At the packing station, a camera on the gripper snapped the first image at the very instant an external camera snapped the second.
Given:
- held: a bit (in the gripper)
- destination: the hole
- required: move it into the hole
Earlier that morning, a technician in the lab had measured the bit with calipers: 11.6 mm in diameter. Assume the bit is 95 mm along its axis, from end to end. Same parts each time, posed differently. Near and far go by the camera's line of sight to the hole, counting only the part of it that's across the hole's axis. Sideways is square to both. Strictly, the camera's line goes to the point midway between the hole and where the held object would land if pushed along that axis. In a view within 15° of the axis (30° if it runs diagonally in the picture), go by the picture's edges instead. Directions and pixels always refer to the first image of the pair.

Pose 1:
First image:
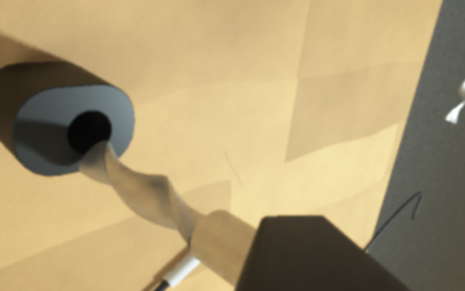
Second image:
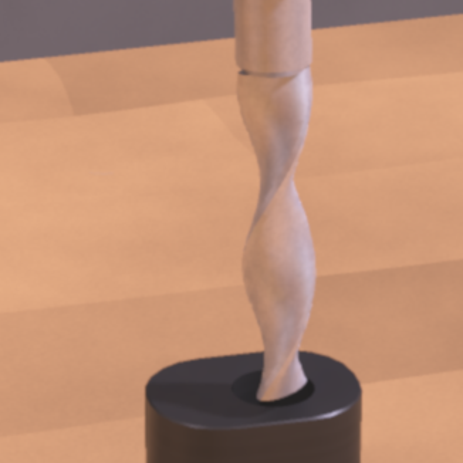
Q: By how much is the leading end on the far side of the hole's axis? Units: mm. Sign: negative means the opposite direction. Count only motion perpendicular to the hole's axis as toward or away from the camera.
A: 4.1

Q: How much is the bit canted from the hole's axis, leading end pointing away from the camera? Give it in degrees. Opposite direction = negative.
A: 4

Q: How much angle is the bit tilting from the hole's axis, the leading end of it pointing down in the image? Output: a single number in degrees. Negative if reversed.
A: 3
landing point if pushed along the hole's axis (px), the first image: (89, 152)

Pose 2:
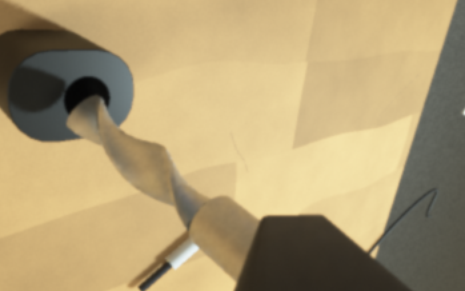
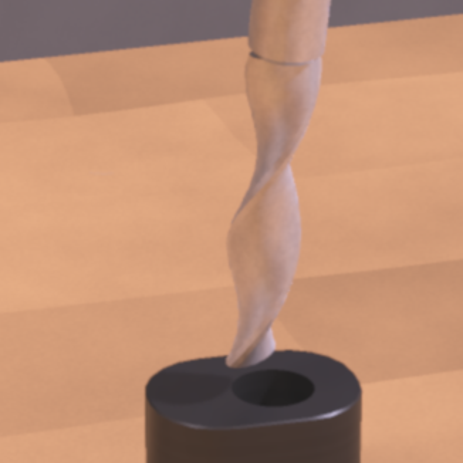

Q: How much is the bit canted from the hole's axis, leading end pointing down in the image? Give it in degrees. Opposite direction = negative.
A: -6

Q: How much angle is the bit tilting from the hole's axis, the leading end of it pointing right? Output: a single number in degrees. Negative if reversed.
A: -3
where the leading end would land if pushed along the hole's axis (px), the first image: (73, 103)
